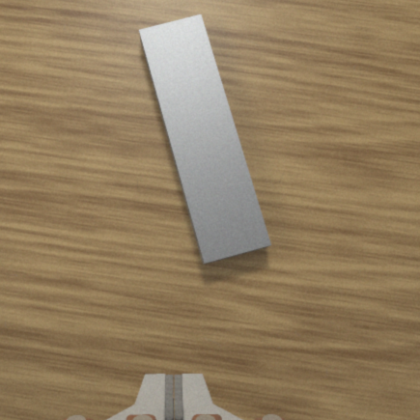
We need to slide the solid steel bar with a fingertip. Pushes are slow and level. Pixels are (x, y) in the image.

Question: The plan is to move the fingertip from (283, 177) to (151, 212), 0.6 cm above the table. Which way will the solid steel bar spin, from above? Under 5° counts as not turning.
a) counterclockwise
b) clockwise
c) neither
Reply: b
